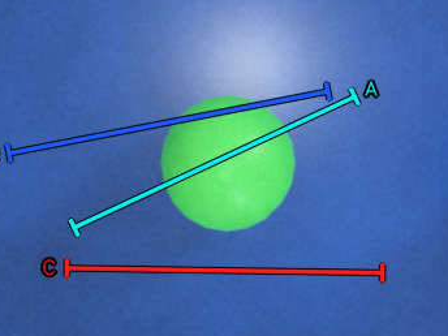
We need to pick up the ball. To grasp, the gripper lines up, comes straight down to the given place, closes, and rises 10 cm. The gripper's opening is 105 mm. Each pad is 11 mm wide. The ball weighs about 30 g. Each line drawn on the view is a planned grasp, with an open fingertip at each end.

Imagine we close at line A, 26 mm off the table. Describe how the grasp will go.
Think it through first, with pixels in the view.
Open fingertips: (74, 227) and (354, 96)
Way in: clear.
The fingers overlap it by 19 mm from their tips.
Width at the pads: 43 mm
Once gripped, the pads press on it about 10° from head-on.
Weight: about 30 g
Center of mass: (228, 161), 2 mm horizontally from the middle of where it's gripped
The pads can hold that.
Answer: It's held firmly, and lifts cleanly.
